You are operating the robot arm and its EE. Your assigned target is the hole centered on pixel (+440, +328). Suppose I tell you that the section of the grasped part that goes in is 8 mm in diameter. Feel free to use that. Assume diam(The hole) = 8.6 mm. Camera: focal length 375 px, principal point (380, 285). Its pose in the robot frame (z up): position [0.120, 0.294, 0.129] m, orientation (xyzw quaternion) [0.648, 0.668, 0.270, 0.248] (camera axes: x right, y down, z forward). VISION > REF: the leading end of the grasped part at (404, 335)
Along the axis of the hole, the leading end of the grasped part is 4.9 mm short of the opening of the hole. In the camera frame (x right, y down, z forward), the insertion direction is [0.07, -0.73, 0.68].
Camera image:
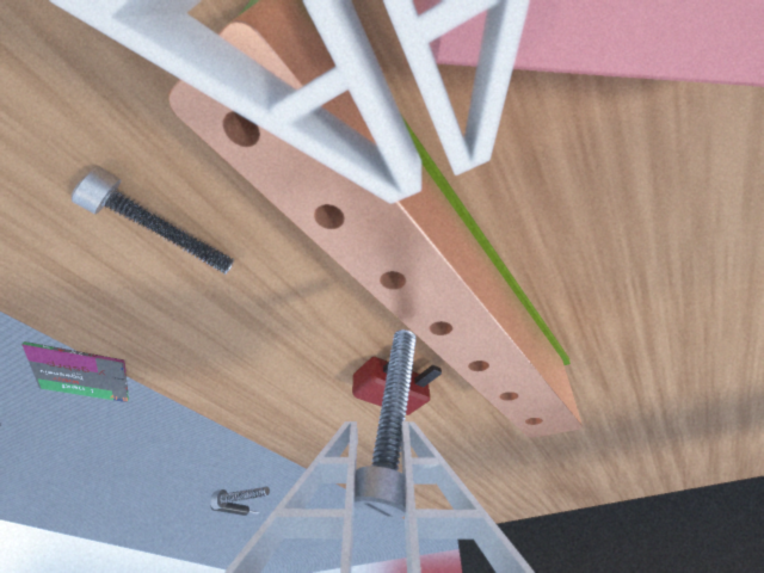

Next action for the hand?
Tilt the grasped part's tail end 5.7 deg right, pivoting on its leading end. Shift the grasped part 13 mm right and 2 mm away from the camera. Then guide it straight in.
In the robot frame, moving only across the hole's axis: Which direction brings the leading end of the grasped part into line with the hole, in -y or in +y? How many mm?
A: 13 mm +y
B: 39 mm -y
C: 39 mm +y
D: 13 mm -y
A
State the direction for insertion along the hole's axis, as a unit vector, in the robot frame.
[-0.07, 0.08, -0.99]
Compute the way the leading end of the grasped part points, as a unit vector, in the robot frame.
[-0.06, 0.18, -0.98]
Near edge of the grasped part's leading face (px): (404, 329)
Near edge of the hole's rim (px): (441, 321)
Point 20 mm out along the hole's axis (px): (443, 377)
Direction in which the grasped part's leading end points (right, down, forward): [0.17, -0.71, 0.68]
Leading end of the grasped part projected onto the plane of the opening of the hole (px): (405, 324)
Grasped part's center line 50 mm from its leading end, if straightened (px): (400, 489)
